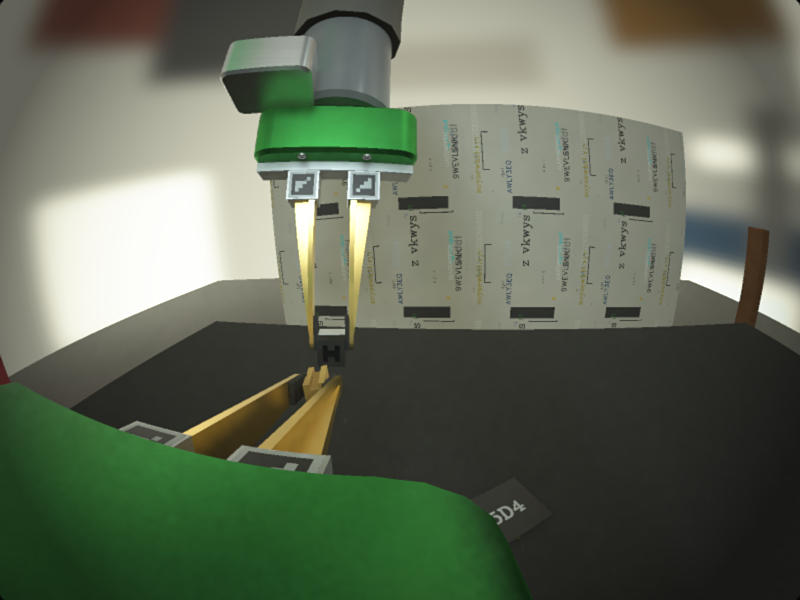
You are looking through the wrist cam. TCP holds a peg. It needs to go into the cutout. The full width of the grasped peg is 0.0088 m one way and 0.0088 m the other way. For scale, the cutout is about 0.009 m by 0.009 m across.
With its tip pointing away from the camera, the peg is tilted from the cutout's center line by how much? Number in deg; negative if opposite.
6
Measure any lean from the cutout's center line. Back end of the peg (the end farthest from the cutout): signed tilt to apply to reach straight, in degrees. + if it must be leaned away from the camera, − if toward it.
6°
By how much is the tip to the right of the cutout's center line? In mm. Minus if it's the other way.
-4
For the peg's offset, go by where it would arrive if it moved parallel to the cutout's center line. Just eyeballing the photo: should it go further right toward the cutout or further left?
It should go further right.
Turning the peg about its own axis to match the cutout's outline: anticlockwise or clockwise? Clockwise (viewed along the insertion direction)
clockwise
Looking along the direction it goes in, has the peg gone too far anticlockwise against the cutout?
Yes
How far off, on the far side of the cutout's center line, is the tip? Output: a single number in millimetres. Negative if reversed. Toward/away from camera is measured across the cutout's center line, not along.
6
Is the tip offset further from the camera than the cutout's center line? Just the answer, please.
yes
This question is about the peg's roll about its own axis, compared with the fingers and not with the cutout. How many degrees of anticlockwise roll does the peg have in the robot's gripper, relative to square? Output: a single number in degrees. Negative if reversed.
7
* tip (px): (319, 375)
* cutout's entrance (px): (331, 353)
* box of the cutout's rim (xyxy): [322, 345, 340, 362]
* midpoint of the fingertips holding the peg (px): (319, 382)
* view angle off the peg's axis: 17 degrees
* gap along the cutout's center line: 16 mm
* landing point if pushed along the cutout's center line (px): (321, 363)
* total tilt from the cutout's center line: 6 degrees
